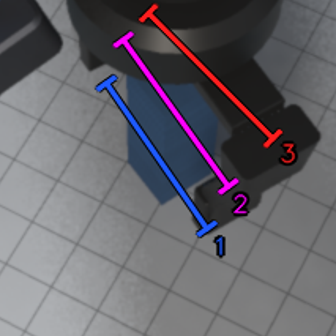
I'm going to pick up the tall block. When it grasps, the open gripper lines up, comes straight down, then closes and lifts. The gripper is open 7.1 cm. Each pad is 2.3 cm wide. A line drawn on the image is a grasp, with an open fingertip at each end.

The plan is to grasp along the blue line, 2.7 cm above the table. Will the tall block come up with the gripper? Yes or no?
Yes
